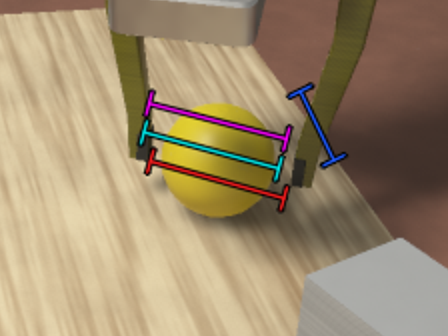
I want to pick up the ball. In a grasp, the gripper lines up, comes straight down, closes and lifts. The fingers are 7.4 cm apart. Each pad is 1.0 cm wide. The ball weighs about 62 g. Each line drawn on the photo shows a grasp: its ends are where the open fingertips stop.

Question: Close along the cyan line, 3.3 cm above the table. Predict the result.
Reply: It's held firmly, and lifts cleanly.
